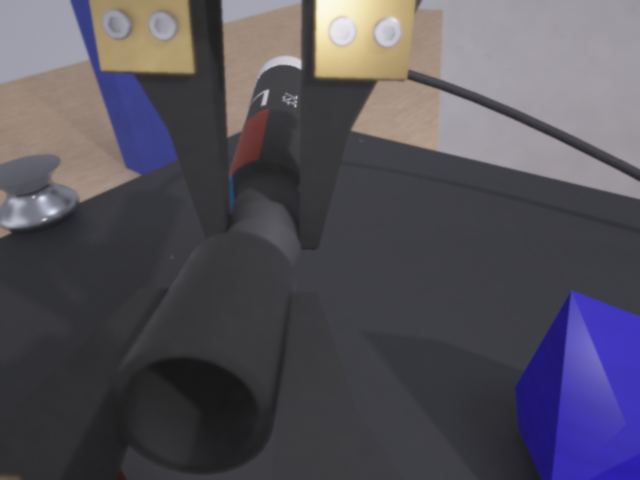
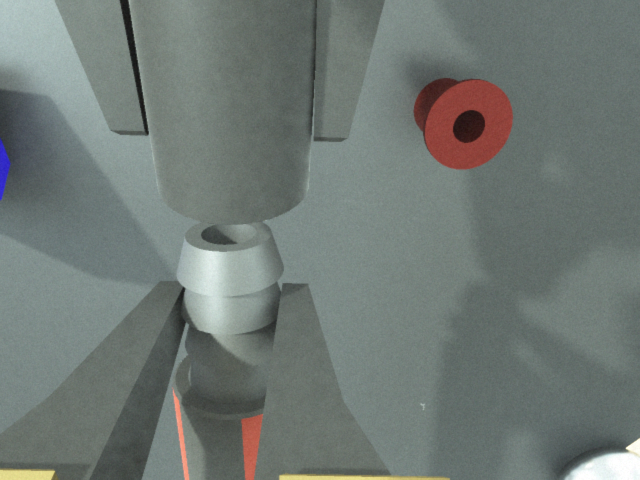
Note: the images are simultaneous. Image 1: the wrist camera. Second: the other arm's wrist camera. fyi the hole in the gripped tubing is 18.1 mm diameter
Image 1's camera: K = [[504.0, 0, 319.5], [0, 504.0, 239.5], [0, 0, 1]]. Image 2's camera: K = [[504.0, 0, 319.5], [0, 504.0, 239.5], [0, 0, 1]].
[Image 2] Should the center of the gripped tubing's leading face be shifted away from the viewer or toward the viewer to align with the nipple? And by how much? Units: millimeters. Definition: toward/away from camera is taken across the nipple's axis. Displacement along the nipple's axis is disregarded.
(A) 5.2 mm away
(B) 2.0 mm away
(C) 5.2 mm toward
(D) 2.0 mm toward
A
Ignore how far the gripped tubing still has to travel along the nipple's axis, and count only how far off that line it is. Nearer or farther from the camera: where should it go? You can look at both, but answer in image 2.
farther
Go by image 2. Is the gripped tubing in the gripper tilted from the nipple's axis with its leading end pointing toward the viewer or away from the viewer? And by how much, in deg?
away, 12°
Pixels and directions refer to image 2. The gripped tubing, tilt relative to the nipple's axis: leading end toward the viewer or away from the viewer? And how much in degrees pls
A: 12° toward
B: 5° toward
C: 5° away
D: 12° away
D
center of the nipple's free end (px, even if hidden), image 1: (258, 268)
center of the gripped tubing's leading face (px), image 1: (240, 281)
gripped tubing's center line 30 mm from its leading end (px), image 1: (202, 385)
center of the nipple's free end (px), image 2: (228, 233)
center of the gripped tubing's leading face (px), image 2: (235, 183)
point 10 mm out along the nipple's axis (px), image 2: (224, 173)
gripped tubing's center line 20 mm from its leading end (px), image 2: (228, 41)
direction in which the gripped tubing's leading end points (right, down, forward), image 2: [-0.06, 0.80, 0.60]
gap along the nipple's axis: 10.1 mm
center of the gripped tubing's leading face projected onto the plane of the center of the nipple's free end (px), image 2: (238, 246)
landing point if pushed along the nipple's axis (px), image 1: (246, 250)
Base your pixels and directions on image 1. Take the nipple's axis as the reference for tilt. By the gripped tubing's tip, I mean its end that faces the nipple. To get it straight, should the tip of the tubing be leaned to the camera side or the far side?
Lean it 11° to the camera side.
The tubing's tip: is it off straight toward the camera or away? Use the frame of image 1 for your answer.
Away, by 11°.
